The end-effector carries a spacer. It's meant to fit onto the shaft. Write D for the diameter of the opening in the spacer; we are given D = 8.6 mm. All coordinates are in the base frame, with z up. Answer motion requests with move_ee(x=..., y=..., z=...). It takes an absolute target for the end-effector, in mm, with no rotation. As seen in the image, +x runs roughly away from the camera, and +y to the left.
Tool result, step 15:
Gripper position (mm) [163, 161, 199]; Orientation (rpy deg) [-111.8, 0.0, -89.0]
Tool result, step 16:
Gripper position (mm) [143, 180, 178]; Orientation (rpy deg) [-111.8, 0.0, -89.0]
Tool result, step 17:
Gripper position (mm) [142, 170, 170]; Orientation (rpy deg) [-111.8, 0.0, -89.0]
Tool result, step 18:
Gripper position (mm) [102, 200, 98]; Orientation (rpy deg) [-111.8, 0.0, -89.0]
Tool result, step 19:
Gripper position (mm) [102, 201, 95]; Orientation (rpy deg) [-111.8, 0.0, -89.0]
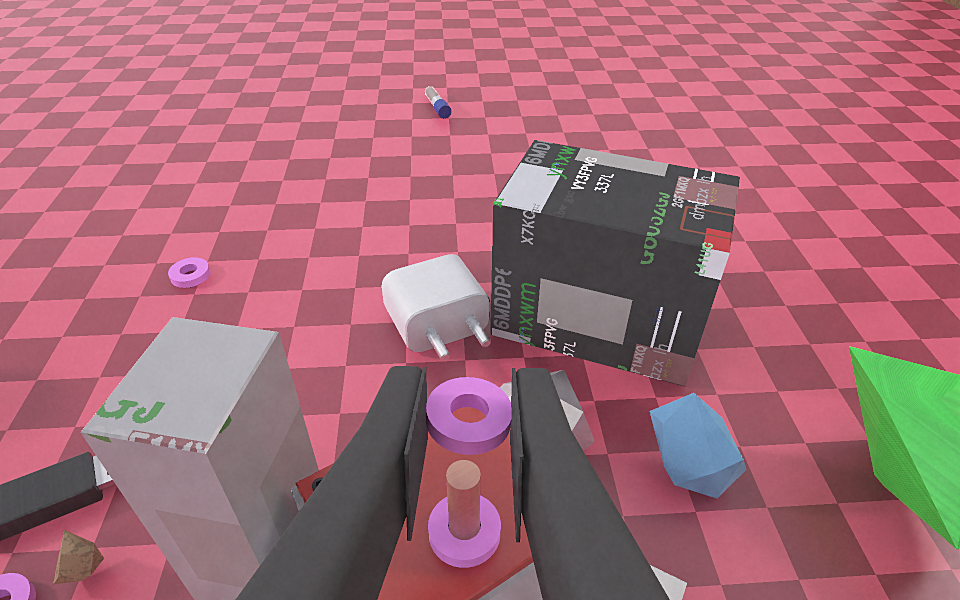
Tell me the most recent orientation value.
[-111.8, 0.0, -89.0]
